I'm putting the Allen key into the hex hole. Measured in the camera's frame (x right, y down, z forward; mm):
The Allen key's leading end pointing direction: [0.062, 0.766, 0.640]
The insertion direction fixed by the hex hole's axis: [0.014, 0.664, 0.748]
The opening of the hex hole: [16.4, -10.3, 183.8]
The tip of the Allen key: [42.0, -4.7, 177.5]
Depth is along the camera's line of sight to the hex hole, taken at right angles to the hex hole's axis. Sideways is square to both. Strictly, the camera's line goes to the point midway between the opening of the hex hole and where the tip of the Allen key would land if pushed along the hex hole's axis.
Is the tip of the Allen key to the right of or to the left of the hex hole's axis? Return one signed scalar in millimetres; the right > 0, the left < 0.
26.8

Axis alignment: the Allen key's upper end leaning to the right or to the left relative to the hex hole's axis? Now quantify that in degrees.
Left, 4.5°

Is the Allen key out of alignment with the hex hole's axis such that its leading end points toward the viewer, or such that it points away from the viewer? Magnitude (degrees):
Toward, 7.8°

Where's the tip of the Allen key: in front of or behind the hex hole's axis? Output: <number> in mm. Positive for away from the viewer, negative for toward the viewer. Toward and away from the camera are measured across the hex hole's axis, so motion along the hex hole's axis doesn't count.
-2.7
